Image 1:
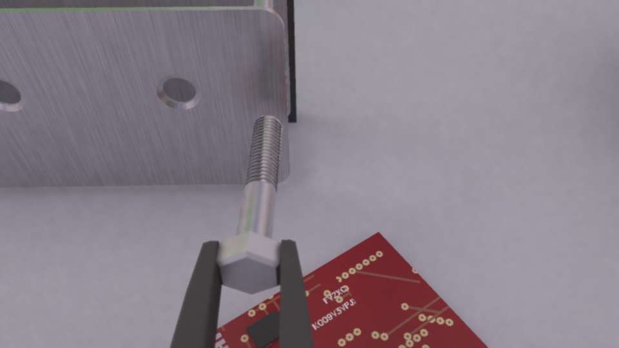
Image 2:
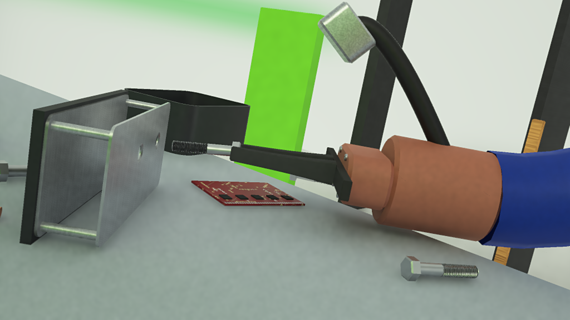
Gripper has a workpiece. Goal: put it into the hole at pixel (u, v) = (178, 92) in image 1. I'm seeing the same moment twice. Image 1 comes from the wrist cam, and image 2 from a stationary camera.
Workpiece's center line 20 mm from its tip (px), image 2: (200, 148)
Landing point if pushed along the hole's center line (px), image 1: (269, 109)
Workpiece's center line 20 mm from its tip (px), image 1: (261, 176)
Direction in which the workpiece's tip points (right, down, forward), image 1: [0.02, -0.68, 0.73]
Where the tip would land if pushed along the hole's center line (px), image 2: (163, 144)

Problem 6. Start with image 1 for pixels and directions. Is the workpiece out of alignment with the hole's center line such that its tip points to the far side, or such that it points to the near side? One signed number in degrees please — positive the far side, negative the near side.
5

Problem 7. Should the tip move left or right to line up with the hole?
Left
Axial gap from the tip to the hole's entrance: 6.8 mm
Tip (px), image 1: (268, 126)

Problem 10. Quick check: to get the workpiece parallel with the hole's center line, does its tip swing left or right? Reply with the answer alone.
Left

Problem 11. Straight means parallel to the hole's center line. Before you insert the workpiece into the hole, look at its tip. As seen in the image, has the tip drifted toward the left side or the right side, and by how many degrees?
The right side, 3 degrees
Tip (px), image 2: (172, 145)
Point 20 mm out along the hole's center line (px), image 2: (186, 145)
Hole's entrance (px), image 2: (157, 140)

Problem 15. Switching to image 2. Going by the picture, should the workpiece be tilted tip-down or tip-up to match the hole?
tip-up

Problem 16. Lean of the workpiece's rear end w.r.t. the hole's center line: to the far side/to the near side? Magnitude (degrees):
3 degrees to the near side

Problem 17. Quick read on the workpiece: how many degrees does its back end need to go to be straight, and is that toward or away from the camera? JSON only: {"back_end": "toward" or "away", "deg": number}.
{"back_end": "away", "deg": 3}
